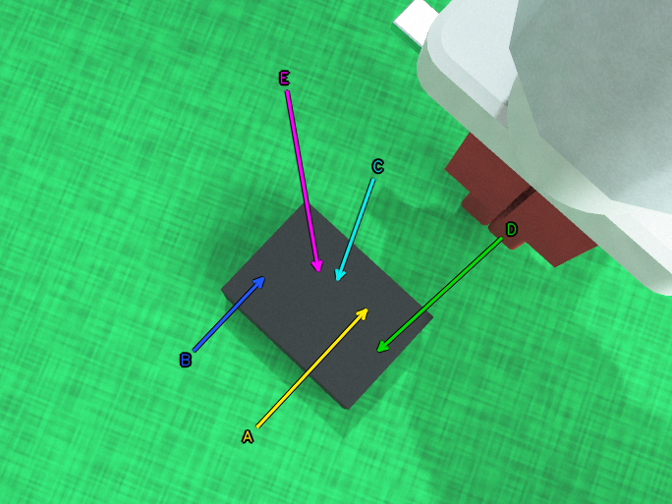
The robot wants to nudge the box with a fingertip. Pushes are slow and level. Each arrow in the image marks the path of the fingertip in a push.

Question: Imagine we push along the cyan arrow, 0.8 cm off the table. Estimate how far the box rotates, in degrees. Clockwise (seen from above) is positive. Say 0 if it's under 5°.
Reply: 0
